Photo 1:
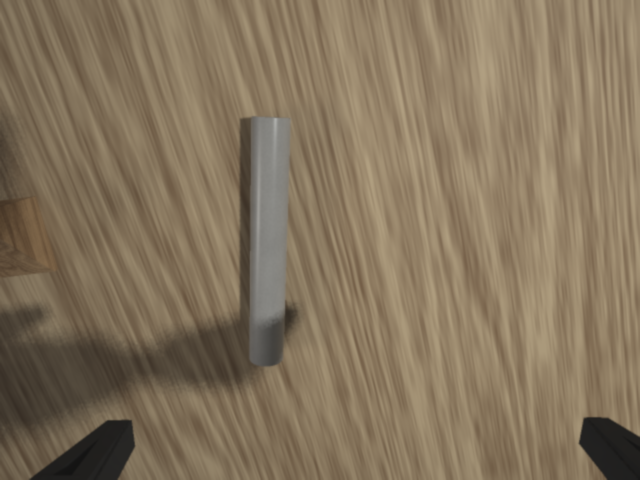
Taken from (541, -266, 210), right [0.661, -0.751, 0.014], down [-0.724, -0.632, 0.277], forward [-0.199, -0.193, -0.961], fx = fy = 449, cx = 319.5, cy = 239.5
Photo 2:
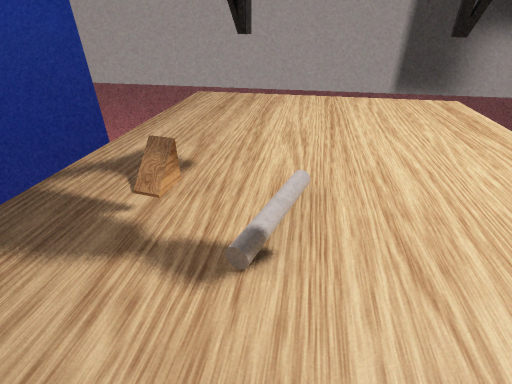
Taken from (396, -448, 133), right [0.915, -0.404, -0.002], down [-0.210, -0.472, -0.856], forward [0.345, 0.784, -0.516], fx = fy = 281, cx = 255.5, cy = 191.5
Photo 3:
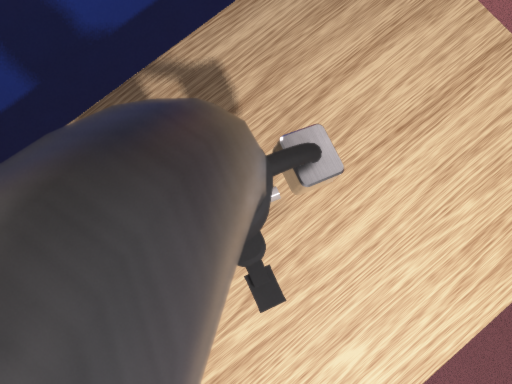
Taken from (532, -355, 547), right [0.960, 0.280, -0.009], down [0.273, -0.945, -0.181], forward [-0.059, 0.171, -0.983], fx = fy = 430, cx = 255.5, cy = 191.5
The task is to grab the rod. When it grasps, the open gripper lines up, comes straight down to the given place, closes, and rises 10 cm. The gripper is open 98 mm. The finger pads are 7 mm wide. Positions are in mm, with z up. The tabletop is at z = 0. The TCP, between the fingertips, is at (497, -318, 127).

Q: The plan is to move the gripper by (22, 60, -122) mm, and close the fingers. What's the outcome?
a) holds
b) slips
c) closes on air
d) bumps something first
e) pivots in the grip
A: a

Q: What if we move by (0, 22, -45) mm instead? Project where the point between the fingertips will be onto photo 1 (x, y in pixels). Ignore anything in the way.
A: (290, 289)

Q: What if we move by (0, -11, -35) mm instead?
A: (374, 372)

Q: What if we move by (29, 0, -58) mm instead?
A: (401, 254)
